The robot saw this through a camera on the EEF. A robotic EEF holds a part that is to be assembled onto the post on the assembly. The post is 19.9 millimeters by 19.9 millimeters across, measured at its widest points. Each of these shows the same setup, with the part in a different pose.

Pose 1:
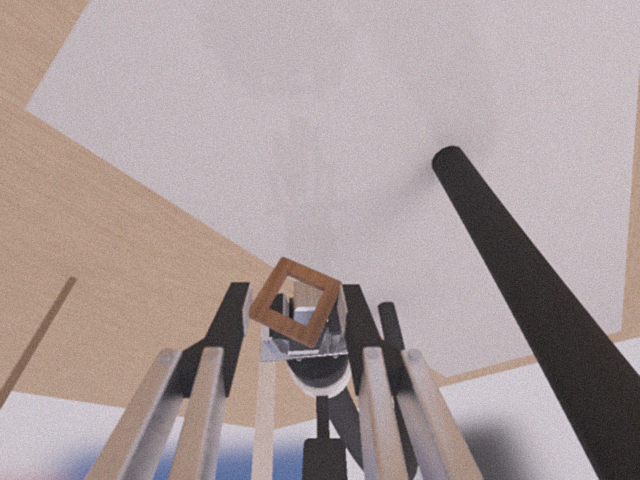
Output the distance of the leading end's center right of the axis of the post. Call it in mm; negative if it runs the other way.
-7
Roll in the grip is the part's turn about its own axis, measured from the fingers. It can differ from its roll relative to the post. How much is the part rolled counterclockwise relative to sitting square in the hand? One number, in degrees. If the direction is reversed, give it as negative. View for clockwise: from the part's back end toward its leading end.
-25
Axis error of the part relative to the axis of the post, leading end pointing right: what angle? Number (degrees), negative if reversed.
2
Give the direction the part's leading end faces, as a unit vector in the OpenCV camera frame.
[-0.06, 0.56, 0.83]

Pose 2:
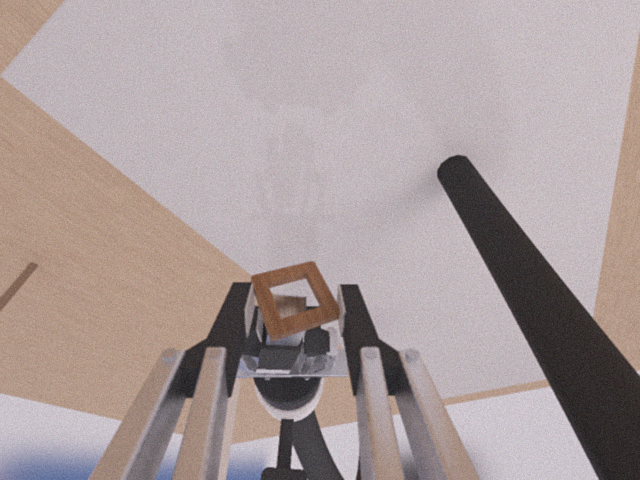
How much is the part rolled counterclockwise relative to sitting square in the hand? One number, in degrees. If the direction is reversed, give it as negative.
22
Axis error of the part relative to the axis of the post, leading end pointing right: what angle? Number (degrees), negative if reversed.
7
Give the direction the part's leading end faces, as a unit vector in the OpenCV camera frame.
[-0.14, 0.71, 0.69]

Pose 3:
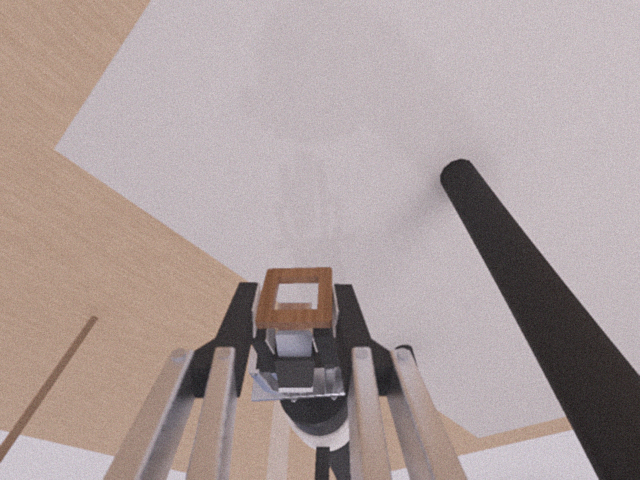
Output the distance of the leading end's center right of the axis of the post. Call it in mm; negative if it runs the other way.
2
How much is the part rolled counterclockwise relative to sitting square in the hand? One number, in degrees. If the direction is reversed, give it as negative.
-4
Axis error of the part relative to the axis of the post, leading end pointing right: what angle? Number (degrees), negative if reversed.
6
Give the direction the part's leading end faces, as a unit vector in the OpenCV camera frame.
[0.06, 0.79, 0.61]

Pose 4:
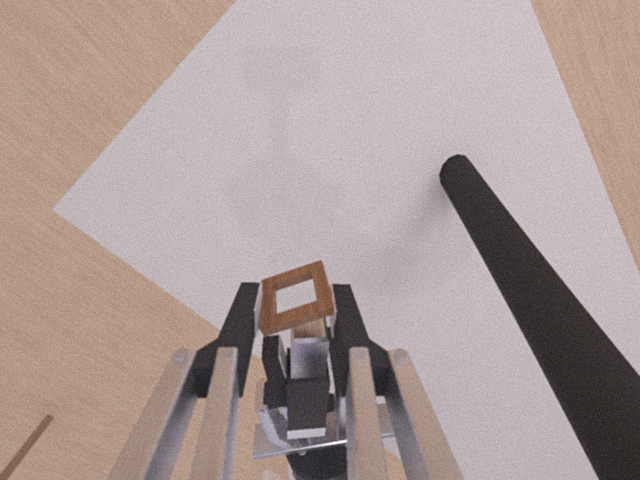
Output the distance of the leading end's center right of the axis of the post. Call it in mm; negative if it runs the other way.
-7
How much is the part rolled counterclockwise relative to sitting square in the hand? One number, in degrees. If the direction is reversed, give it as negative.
6
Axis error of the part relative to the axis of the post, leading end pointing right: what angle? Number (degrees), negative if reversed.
20
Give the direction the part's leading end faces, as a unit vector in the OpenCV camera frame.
[0.29, 0.78, 0.55]

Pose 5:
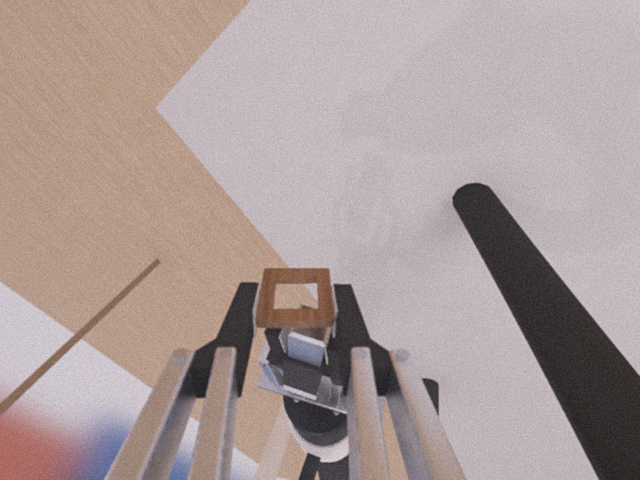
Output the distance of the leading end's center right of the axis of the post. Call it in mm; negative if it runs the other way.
-9
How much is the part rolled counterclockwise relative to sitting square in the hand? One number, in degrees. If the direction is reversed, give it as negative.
0
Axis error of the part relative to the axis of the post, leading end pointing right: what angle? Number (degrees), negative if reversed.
3
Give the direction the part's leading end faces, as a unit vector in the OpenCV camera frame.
[-0.03, 0.81, 0.59]

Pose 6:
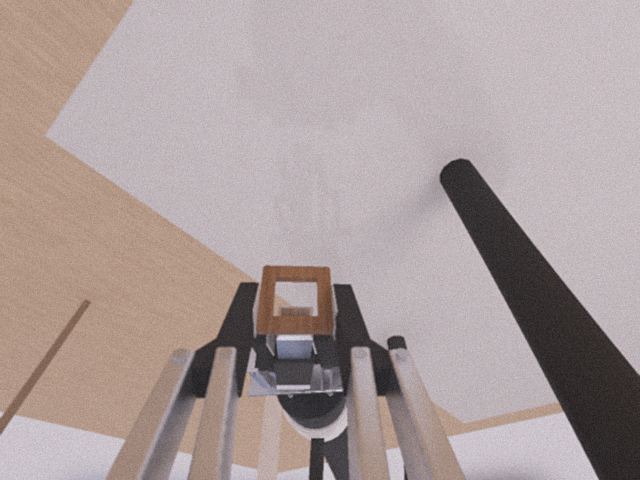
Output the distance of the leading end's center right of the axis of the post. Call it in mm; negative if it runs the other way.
0
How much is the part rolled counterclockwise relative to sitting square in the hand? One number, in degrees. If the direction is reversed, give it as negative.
0
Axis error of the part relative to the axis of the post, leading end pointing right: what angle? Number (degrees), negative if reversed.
0
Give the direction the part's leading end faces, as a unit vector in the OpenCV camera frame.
[-0.08, 0.64, 0.77]

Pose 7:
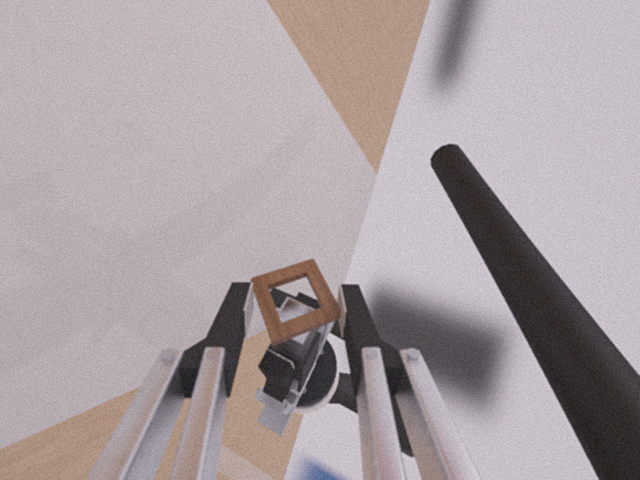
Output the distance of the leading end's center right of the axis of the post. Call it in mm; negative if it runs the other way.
0
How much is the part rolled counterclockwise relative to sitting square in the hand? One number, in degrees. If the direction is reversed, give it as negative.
23
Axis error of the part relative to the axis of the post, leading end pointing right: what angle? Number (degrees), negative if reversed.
0
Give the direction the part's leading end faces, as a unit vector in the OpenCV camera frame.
[-0.08, 0.64, 0.77]
